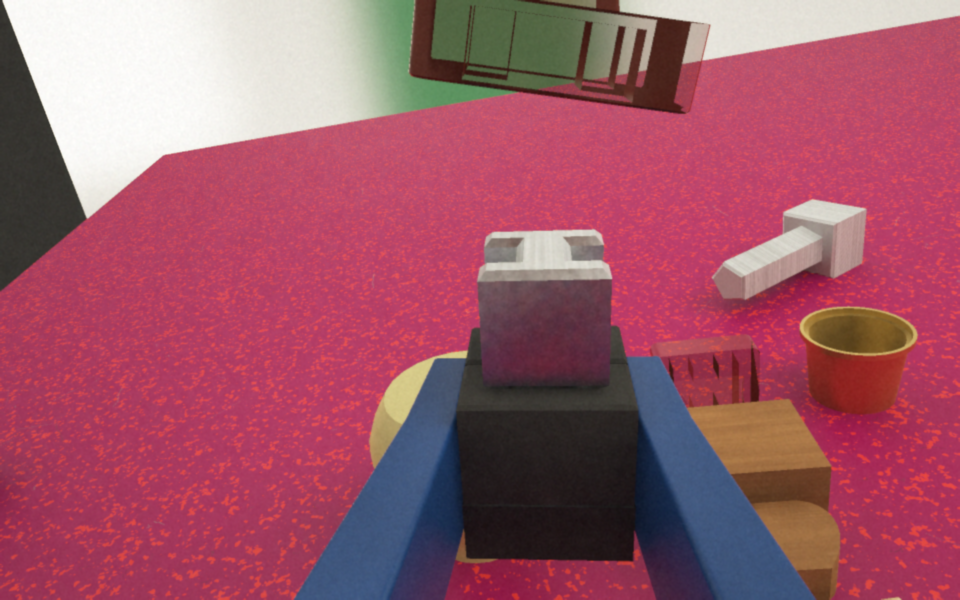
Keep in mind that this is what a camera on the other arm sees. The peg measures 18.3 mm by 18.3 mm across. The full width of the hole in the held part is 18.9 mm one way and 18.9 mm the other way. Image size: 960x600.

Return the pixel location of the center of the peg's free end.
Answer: (543,248)
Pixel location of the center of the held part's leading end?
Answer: (542,82)
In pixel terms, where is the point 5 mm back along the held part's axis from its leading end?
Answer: (548,39)
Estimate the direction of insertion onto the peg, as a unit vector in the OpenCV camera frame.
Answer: [0.05, 0.91, 0.41]
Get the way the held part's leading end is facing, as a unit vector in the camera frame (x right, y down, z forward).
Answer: [-0.13, 0.92, 0.38]
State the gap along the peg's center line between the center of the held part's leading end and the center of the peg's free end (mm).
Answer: 24.6 mm
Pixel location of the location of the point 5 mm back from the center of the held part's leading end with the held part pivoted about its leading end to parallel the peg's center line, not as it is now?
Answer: (541,38)
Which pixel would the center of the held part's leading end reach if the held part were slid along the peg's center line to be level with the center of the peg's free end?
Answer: (545,269)
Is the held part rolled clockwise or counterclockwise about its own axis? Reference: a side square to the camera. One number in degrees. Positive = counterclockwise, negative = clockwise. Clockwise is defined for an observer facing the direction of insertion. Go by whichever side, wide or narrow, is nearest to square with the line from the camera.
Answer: 4
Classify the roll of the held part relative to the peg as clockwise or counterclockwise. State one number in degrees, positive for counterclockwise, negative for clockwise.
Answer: 3
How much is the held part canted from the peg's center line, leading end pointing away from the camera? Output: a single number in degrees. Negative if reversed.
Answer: -2
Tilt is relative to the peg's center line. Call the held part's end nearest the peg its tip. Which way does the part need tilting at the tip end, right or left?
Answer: Right
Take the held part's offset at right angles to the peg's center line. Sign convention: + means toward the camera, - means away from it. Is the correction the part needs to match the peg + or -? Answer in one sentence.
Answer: The correction is -.
